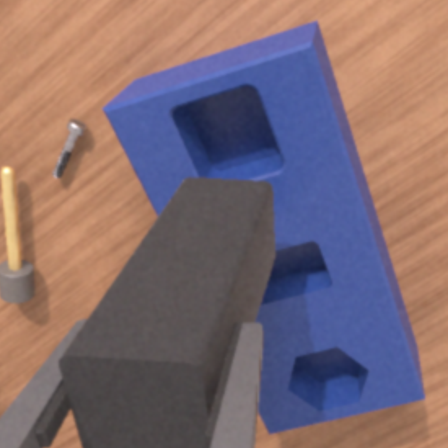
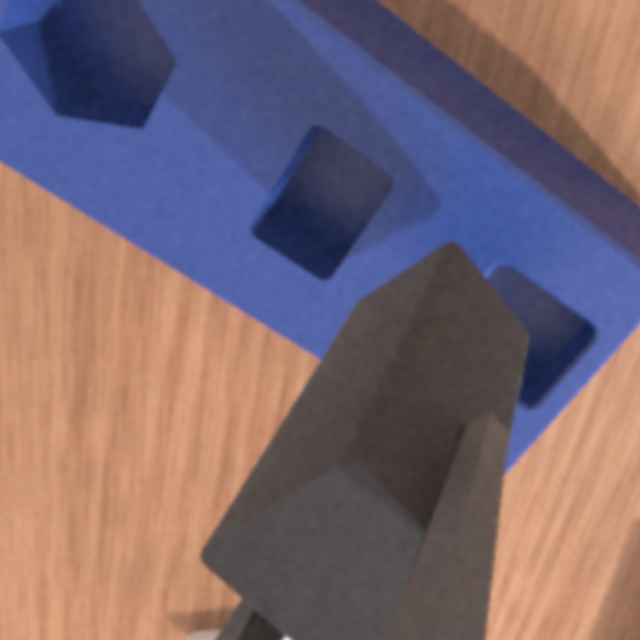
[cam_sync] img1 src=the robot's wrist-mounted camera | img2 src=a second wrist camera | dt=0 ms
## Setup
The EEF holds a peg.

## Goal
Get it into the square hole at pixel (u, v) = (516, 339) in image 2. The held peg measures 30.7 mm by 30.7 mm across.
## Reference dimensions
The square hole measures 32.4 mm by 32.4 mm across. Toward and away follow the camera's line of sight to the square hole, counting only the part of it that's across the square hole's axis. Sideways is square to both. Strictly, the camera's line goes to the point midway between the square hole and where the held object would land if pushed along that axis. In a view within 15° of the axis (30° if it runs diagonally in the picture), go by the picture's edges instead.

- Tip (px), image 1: (230, 220)
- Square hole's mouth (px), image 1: (228, 141)
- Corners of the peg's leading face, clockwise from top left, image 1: (181, 176), (272, 181), (275, 260), (191, 256)
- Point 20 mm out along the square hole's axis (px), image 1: (218, 161)
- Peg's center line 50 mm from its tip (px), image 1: (192, 301)
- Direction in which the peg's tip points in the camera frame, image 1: [0.05, -0.54, 0.84]
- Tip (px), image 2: (443, 322)
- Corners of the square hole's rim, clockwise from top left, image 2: (500, 260), (600, 331), (531, 411), (432, 347)
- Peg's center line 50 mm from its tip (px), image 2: (402, 428)
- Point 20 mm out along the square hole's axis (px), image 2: (506, 376)
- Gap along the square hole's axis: 0.0221 m
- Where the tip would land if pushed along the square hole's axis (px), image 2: (460, 285)
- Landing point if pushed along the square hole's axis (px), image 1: (239, 194)
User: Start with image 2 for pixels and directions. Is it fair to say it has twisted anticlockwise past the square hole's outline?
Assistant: No
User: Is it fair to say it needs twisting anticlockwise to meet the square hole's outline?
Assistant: Yes
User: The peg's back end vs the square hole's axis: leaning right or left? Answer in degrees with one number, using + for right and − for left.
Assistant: 1
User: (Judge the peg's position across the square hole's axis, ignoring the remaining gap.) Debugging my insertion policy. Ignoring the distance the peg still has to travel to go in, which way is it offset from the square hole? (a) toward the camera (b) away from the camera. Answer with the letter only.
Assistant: a
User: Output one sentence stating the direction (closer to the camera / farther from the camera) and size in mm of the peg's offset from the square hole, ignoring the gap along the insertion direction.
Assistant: The peg is 9.6 mm closer to the camera.
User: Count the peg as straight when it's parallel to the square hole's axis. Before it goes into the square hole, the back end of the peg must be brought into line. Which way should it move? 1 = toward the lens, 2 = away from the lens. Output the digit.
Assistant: 2
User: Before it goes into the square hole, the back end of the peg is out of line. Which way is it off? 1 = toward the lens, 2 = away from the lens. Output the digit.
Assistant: 1
